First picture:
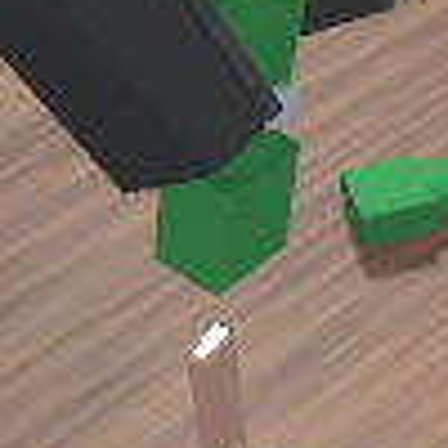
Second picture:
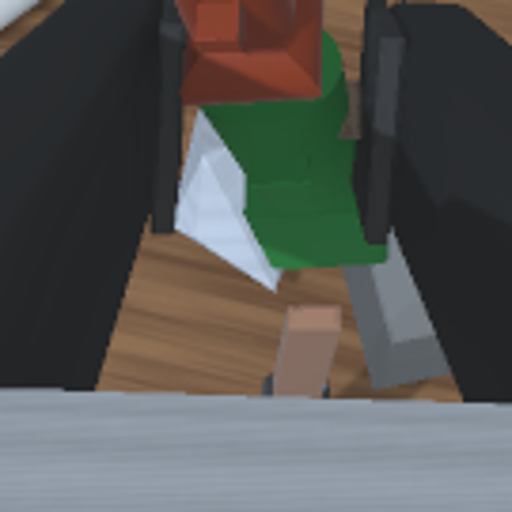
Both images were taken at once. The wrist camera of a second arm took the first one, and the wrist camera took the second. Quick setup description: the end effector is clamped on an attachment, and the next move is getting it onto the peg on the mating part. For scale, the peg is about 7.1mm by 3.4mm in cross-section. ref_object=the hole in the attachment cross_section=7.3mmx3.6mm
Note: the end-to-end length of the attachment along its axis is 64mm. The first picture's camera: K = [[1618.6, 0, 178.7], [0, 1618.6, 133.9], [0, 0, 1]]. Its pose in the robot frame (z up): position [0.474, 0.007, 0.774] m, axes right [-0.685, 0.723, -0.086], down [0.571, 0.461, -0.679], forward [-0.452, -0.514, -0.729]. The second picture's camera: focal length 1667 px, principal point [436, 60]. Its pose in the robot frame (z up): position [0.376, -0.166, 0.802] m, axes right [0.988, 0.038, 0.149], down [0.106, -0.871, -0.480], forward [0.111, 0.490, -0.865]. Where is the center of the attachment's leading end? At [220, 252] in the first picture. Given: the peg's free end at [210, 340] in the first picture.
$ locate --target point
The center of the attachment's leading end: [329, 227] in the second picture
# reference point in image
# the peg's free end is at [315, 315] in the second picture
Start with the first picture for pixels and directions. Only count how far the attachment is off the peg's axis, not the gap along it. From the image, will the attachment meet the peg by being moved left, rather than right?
Yes
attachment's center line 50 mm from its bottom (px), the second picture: [245, 26]
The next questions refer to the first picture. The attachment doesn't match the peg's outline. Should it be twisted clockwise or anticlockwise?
anticlockwise
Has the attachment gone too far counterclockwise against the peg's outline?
No
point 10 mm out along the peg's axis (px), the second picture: [322, 288]
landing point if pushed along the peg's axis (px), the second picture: [314, 290]
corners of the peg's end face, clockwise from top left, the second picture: [291, 307], [338, 306], [339, 323], [292, 324]
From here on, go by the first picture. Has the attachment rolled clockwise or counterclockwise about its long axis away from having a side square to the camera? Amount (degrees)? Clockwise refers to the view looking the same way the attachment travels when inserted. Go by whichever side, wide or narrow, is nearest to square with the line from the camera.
clockwise, 35°
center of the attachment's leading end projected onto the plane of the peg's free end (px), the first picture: [231, 352]
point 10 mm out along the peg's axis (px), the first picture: [205, 296]
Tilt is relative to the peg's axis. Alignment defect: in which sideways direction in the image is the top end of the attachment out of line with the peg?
Right
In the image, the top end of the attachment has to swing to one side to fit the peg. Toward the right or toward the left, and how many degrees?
Toward the left, 10°
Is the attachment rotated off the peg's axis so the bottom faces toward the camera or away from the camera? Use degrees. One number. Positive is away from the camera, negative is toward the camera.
-11
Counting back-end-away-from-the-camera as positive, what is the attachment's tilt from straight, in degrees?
11 degrees
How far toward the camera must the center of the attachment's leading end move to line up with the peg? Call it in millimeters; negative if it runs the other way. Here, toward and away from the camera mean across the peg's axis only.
-2
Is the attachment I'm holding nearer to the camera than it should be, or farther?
It's nearer than it should be.
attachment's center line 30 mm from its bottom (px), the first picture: [242, 49]
